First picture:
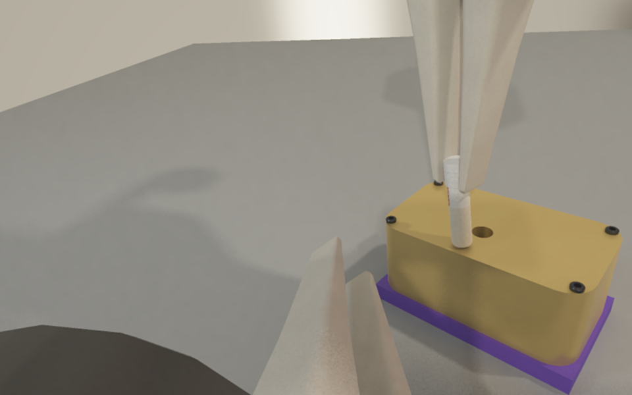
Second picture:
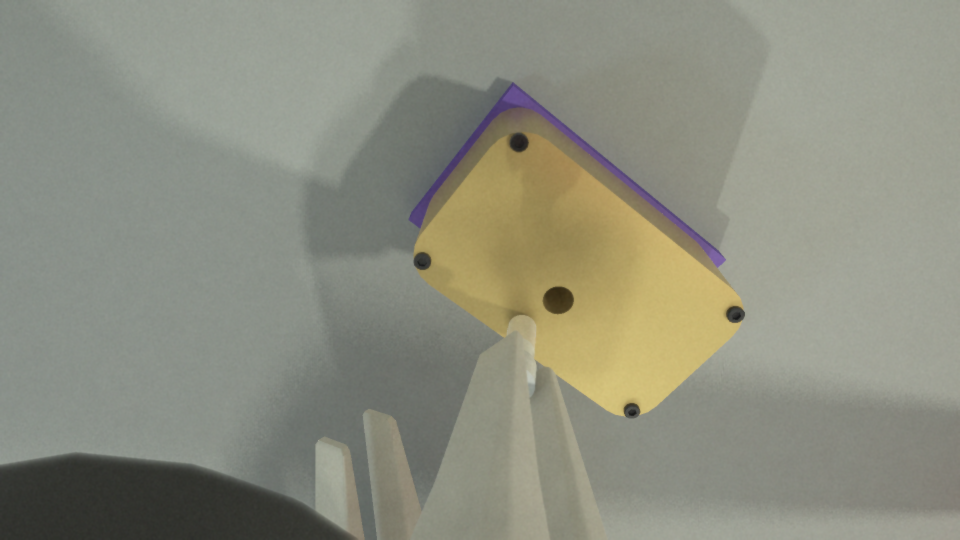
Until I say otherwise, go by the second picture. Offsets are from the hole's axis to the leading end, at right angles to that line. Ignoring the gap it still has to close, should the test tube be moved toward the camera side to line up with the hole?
Yes

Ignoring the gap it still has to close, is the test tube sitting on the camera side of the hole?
No

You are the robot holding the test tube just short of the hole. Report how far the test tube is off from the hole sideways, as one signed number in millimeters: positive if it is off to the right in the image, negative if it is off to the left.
-12.3 mm

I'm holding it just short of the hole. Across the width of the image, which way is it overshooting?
To the left.

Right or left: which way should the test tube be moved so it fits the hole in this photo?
right

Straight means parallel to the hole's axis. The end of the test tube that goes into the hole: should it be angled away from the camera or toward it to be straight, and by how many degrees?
Toward the camera, 7.7°

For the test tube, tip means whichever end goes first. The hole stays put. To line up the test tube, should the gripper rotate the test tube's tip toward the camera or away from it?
Rotate the tip 7.7° toward the camera.
